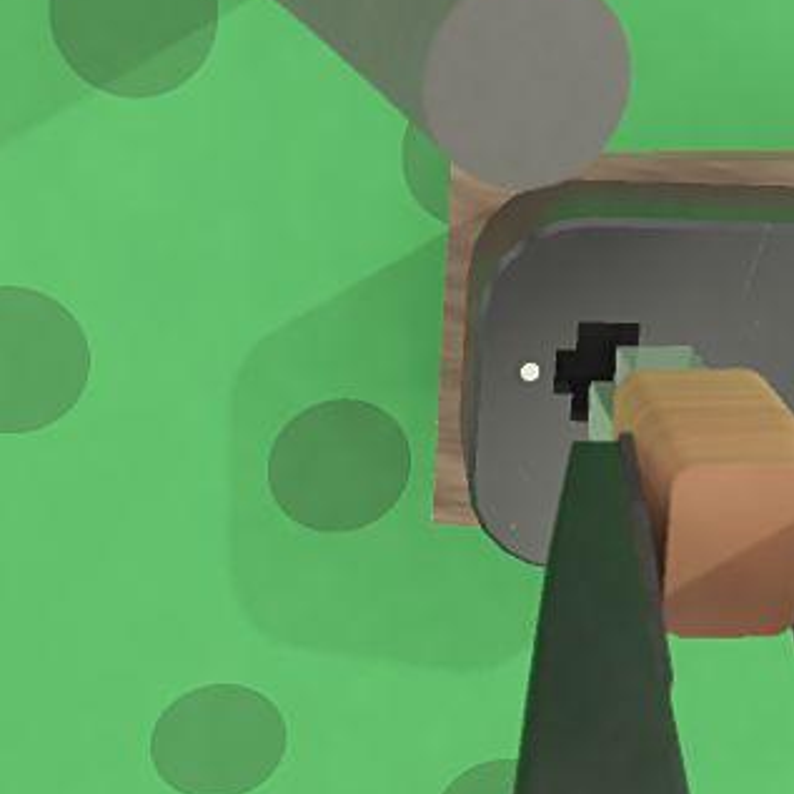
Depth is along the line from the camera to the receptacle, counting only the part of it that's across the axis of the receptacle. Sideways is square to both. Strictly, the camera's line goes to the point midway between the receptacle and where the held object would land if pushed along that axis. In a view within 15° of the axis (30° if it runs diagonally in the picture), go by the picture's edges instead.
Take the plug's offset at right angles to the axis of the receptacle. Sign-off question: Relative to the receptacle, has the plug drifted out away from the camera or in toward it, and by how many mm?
In toward the camera, 9.5 mm
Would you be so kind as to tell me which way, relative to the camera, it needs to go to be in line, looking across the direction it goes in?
Away from the camera
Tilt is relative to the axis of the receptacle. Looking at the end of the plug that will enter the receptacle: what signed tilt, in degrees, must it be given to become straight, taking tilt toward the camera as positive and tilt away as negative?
2°
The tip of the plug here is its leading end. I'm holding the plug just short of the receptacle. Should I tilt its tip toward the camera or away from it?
Toward the camera.
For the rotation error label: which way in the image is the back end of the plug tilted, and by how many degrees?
Right, 2°
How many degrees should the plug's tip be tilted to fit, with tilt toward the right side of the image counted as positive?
2°
